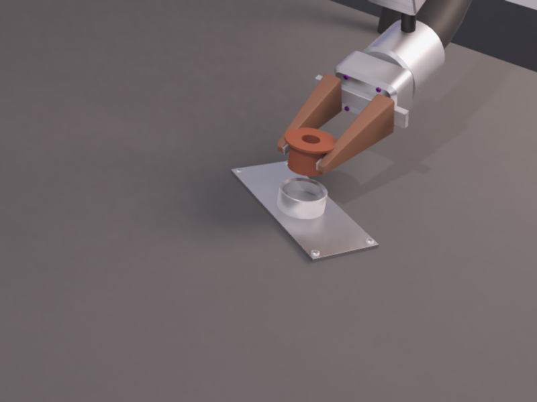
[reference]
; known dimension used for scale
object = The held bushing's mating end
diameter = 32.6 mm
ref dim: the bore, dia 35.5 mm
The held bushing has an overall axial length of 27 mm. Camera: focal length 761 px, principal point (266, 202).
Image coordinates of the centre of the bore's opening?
(303, 189)
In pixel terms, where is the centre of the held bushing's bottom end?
(306, 166)
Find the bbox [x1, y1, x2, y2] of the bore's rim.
[283, 178, 323, 199]
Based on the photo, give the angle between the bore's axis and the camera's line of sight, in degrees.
60°
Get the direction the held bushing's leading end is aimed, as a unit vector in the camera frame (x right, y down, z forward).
[-0.12, 0.85, 0.51]
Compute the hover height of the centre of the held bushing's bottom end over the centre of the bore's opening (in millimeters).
21.6 mm
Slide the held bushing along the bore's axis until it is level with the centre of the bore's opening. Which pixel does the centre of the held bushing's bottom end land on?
(302, 188)
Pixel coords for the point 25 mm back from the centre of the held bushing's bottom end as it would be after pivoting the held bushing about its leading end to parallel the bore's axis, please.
(310, 141)
